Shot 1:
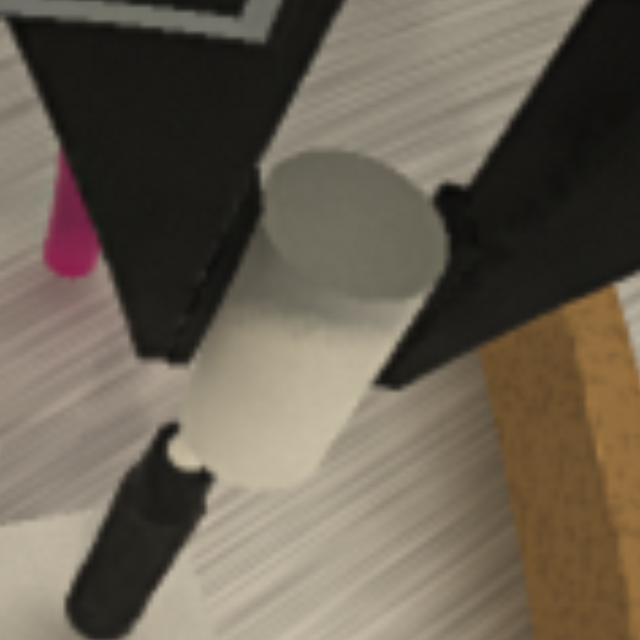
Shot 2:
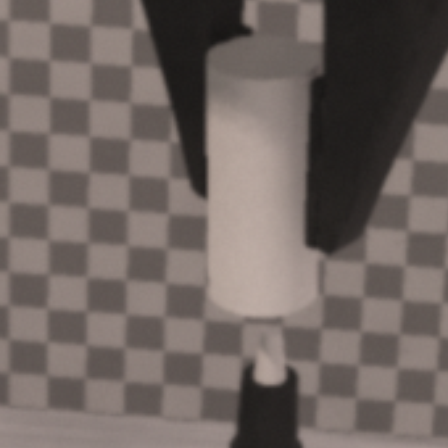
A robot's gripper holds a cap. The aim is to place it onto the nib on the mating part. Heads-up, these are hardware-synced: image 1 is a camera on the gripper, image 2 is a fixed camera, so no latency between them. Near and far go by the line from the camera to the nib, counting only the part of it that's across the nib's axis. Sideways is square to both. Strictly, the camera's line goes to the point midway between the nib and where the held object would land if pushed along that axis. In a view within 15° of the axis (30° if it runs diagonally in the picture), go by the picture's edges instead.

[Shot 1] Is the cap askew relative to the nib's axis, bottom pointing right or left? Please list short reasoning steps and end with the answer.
Bottom at (252,425)
20 mm back along its center line: (316,298)
If it were straight, that would be at (331,299)
The difference has a component of 13.5 px left
At about 14.63 px/mm, that's 13.5 / 14.63 = 0.9 mm
Its top leans asin(0.9 / 20) = 3° that way, so its bottom points right
Final answer: right

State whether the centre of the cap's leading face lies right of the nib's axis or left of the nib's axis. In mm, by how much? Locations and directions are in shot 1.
right, 3.6 mm

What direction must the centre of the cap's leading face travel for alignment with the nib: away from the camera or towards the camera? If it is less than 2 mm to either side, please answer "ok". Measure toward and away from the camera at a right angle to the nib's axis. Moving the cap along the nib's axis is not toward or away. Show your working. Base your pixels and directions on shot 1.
Shot 1: bottom at (252,425), nib at (204,421)
Shot 2: bottom at (263,292), nib at (272,331)
Let g be the gap along the axis, d the offset away from shot 1's camera, and s the offset to the right in shot 1
s ≈ 3.6 mm
In shot 1 it looks 1.7 mm out along the axis: 0.53 g + 0.85 d - 0.02 s = 1.7
In shot 2 it looks 4.4 mm out along the axis: 0.86 g + 0.18 d - 0.48 s = 4.4
Solving: g = 7.7 mm, d = -2.7 mm
Final answer: away
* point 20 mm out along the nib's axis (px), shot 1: (269,304)
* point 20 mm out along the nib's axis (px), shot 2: (279,181)
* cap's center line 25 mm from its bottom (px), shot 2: (263,94)
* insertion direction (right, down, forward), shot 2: [-0.06, 0.91, 0.42]
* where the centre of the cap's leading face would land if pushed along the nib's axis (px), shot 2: (260,350)
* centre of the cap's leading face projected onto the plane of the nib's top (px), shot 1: (228,464)

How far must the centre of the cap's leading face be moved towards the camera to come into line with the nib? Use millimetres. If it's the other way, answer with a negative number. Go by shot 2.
-4.4
